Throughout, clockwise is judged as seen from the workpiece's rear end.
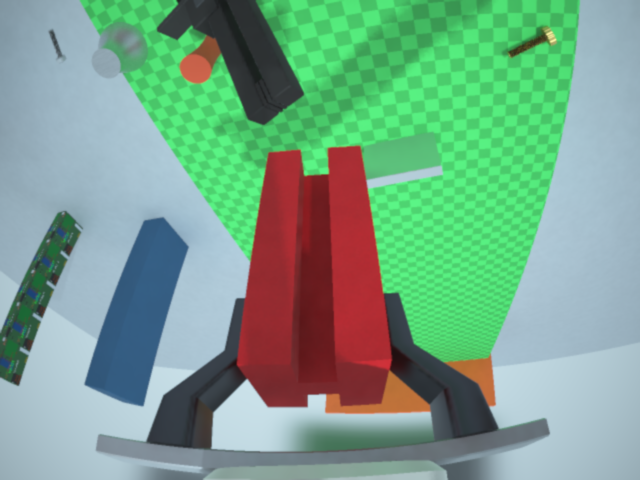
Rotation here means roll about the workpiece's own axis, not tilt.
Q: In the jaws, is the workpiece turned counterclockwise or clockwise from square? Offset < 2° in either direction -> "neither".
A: Counterclockwise

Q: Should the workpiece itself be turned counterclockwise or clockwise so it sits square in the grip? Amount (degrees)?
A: Clockwise, 4°
